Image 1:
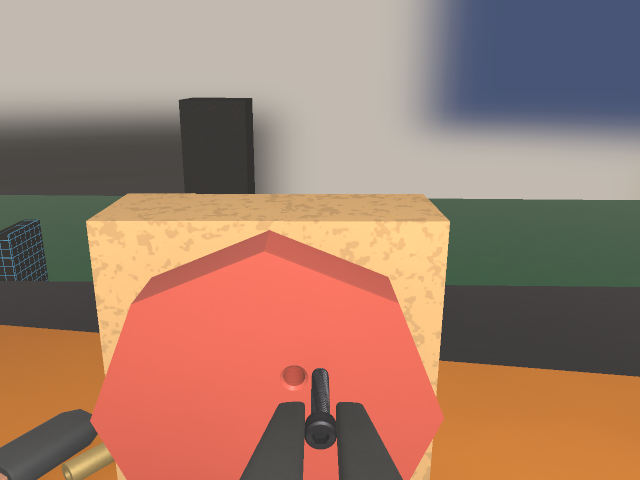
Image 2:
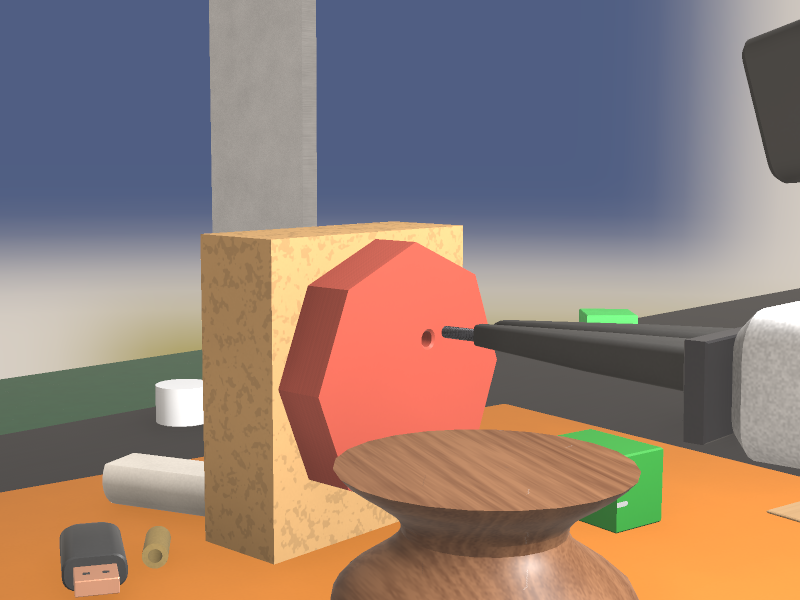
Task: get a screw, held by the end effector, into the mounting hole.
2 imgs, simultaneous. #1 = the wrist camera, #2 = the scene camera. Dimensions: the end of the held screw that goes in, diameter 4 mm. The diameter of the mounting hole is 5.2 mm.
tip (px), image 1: [320, 375]
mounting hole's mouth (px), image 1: [294, 378]
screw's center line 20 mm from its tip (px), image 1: [320, 427]
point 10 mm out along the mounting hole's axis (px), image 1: [293, 402]
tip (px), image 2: [445, 331]
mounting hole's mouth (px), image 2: [428, 339]
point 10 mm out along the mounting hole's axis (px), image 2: [452, 342]
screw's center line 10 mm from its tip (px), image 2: [469, 334]
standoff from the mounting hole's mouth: 1.9 mm
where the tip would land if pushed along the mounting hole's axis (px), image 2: [440, 331]
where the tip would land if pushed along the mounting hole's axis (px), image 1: [319, 370]

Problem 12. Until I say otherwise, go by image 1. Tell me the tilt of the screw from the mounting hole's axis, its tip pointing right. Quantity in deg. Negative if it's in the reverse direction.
+1

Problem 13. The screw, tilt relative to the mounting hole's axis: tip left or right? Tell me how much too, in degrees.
right, 1°

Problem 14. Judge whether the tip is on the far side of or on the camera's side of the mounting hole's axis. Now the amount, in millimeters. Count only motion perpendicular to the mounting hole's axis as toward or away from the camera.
camera's side, 1.9 mm

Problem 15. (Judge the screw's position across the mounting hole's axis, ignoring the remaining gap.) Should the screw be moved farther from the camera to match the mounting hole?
Yes

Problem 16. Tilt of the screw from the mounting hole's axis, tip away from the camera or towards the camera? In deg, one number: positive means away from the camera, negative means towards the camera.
+1

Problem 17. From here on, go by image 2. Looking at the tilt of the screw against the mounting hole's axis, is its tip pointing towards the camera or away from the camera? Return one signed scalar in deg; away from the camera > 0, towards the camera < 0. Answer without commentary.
+1

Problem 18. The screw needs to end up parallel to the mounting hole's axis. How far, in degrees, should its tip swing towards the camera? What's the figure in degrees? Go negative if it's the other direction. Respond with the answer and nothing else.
+1
